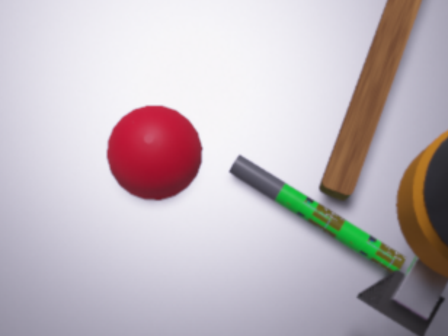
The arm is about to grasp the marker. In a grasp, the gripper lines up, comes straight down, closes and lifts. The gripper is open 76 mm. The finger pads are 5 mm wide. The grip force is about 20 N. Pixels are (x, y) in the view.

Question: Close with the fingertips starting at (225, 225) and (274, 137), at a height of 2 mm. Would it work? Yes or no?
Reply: Yes
